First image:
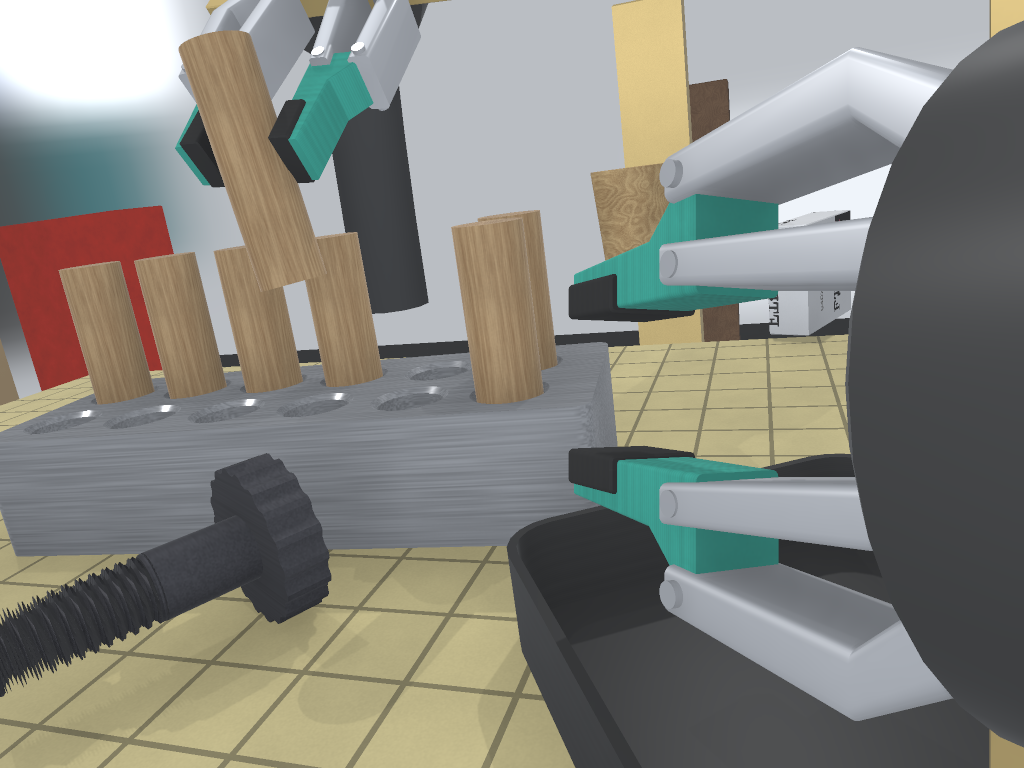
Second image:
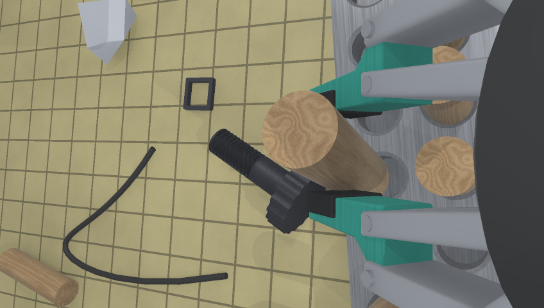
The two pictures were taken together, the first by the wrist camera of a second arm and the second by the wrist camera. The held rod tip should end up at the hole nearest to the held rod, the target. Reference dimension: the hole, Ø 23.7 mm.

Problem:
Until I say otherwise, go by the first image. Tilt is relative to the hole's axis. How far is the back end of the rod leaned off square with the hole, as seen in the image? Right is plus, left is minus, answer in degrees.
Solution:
-7°

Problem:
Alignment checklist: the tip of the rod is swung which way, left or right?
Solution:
right

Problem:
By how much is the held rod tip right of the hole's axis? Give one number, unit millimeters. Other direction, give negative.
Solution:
1.5

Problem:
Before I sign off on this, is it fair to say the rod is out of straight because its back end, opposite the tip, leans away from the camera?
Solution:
Yes

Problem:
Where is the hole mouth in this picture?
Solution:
(315, 404)

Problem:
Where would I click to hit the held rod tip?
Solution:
(294, 282)

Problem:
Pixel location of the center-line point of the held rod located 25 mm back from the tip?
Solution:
(270, 211)

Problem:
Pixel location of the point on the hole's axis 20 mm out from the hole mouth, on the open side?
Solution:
(304, 351)

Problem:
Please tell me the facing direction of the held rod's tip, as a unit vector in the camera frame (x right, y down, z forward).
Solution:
[0.26, 0.94, 0.21]

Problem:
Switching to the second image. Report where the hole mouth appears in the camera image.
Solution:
(381, 177)

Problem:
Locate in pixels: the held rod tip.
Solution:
(362, 177)

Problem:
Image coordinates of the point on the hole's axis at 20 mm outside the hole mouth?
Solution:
(373, 176)

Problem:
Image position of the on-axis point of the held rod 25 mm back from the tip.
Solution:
(348, 166)

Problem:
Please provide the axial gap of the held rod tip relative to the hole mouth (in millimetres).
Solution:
44.3

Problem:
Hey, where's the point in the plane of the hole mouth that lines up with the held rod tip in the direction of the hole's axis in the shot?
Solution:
(383, 179)

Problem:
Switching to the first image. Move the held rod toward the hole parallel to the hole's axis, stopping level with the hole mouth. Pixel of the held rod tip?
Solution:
(319, 403)
